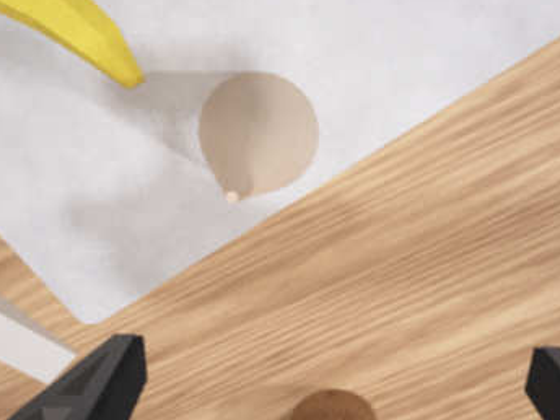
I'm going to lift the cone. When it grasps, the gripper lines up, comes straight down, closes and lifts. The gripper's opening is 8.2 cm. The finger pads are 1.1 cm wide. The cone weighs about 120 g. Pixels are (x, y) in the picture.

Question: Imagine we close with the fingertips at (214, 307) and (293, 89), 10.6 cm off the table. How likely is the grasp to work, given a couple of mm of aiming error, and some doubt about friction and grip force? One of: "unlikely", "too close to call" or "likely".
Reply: too close to call
